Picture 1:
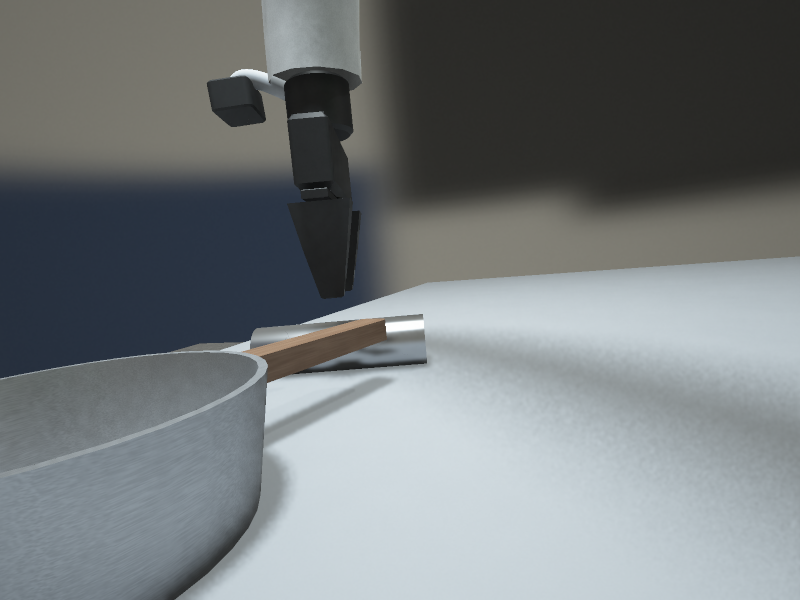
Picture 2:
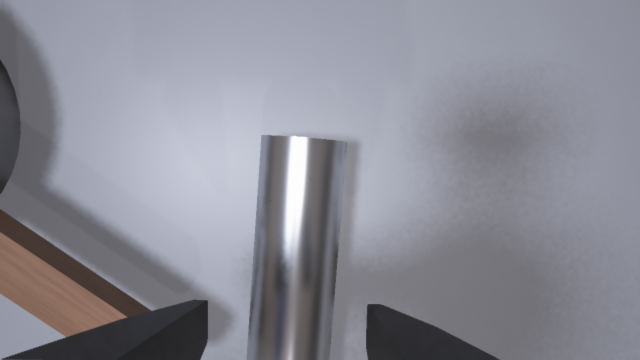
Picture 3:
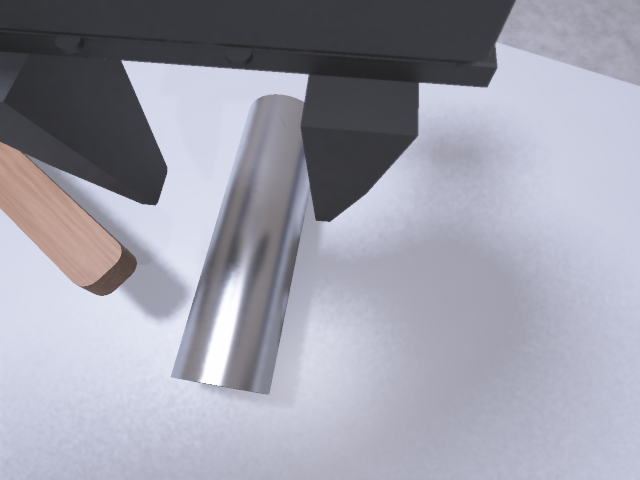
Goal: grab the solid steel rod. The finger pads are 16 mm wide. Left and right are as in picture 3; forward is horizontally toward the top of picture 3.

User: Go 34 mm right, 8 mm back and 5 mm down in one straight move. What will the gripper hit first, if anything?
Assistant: Nothing
